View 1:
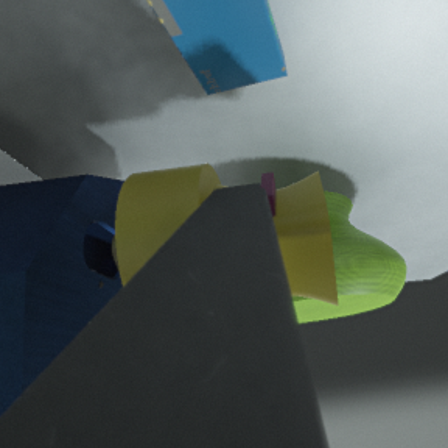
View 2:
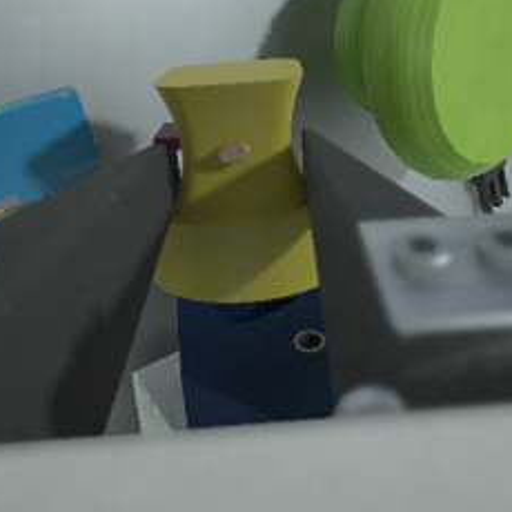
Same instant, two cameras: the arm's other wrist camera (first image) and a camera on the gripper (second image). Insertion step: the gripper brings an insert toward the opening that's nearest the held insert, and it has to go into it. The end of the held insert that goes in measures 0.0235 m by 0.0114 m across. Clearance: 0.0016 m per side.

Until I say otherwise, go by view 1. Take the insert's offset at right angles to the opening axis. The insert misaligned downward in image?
Yes

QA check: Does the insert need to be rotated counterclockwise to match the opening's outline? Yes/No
Yes

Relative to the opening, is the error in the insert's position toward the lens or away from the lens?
Toward the lens

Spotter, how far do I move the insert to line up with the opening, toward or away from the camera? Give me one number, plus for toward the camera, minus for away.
-7.0 mm

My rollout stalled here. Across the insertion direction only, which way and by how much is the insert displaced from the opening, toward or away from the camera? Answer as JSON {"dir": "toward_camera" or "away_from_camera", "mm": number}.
{"dir": "toward_camera", "mm": 7.0}

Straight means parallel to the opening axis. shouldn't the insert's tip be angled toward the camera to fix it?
yes

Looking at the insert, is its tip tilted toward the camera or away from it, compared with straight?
away

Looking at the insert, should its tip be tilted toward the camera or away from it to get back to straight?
toward
